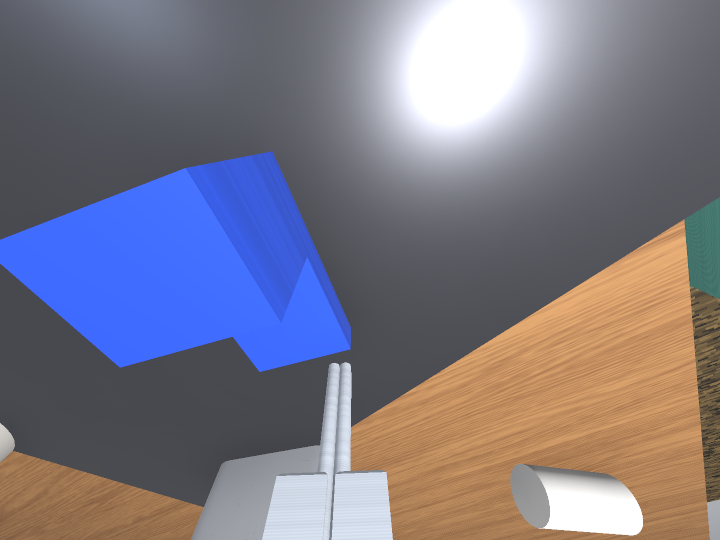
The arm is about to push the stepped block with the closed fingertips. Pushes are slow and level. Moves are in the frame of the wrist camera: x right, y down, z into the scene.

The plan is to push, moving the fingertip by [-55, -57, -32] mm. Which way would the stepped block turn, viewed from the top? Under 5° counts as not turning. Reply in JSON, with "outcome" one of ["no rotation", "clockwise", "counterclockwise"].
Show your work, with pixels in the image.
The push goes from [340, 369] to [160, 232].
In the image, it goes mostly left.
The center of mass is at [235, 268]. Projected to the push's height, it's at [232, 271].
The push's line passes below the center of mass.
Pushing left, below the center of mass, turns it clockwise.
Answer: {"outcome": "clockwise"}
